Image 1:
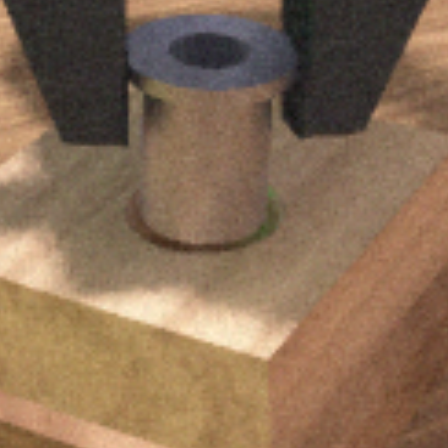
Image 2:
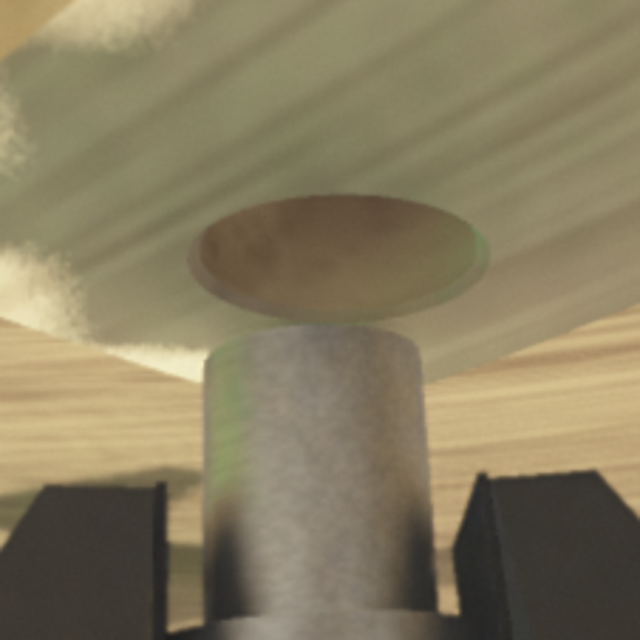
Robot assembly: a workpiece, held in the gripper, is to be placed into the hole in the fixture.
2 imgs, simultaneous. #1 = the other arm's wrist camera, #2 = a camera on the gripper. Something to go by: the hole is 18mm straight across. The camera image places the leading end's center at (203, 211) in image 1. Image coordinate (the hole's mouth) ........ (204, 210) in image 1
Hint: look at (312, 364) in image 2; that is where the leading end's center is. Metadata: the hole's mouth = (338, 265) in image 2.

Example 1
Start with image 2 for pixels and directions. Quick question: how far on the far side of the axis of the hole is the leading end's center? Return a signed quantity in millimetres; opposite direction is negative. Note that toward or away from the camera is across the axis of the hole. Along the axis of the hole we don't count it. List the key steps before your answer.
Image 2: leading end at (312, 364), hole at (338, 265)
Image 1: leading end at (203, 211), hole at (204, 210)
Let g be the gap along the axis, d the offset away from image 2's camera, and s the offset to the right in image 2
s ≈ -1.7 mm
In image 2 it looks 6.8 mm out along the axis: 0.91 g + 0.42 d = 6.8
In image 1 it looks -0.1 mm out along the axis: 0.86 g - 0.5 d + 0.11 s = -0.1
Solving: g = 4.2 mm, d = 7.1 mm
So: 7.1

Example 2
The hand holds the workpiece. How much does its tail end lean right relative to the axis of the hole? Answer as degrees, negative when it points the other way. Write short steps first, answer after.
Leading end at (312, 364)
10 mm back along its center line: (317, 506)
If it were straight, that would be at (308, 506)
The difference has a component of 8.9 px right
At about 15.7 px/mm, that's 8.9 / 15.7 = 0.6 mm
Its tail end leans asin(0.6 / 10) = 3° that way, so its leading end points left
So: 3

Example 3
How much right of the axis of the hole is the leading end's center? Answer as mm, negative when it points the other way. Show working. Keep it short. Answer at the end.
Leading end at (312, 364), hole at (338, 265)
Gap along the axis ≈ 4.2 mm
Pushed straight in, it lands at (313, 308)
Its miss has a component of 25.2 px left
Scale that way ≈ 15.12 px/mm
Offset = 25.2 / 15.12 = 1.7 mm
So: -1.7
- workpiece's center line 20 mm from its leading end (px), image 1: (209, 56)
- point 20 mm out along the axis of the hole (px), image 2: (334, 572)
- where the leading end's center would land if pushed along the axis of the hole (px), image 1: (204, 242)
